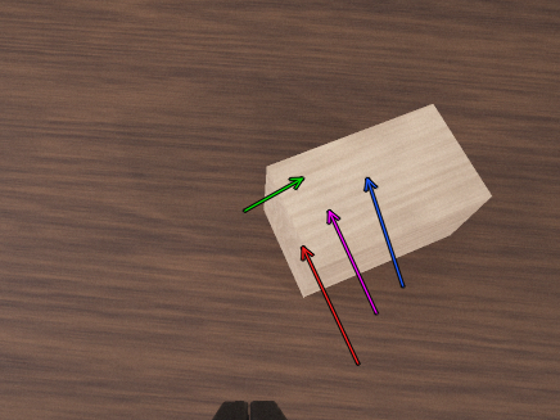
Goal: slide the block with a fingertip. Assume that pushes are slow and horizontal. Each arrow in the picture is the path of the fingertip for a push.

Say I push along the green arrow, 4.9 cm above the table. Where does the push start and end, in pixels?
From (244, 210) to (302, 178)

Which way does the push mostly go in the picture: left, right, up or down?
right

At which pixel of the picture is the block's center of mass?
(366, 203)

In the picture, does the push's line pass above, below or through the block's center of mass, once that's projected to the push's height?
Above it

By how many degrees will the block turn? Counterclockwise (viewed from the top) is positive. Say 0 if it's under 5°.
-9
